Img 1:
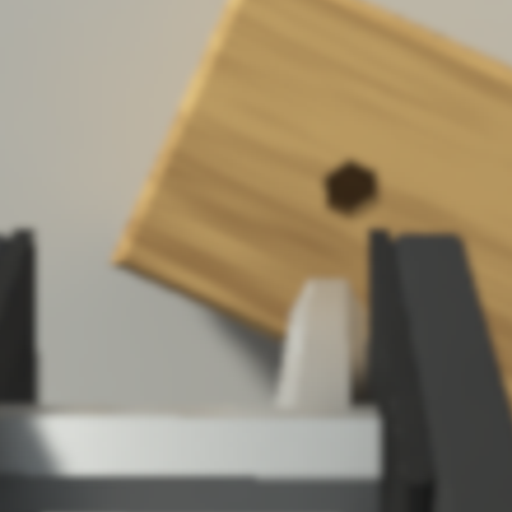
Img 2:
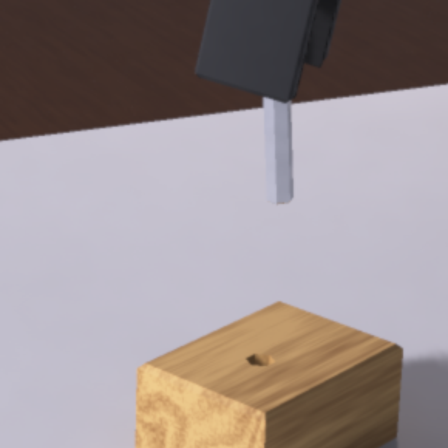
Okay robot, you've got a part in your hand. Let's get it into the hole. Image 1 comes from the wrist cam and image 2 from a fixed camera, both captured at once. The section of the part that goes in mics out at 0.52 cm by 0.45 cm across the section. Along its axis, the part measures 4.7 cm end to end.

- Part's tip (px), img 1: (328, 310)
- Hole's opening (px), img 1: (352, 190)
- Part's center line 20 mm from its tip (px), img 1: (326, 362)
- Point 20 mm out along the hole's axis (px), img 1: (362, 228)
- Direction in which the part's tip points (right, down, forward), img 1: [0.03, 0.10, 0.99]
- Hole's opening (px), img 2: (260, 360)
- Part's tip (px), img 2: (280, 199)
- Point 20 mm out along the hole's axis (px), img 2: (264, 265)
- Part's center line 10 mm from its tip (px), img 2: (278, 149)
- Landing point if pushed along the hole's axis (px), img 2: (272, 369)
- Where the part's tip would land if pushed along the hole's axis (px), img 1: (317, 225)
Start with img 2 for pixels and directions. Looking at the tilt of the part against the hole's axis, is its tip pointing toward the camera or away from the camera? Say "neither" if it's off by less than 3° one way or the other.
neither
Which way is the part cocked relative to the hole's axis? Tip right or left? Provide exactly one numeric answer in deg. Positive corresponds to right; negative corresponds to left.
4.1
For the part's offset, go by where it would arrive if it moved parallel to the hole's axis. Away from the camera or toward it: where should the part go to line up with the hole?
Away from it
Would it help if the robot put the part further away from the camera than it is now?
Yes
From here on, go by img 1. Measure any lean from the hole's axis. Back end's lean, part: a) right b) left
b
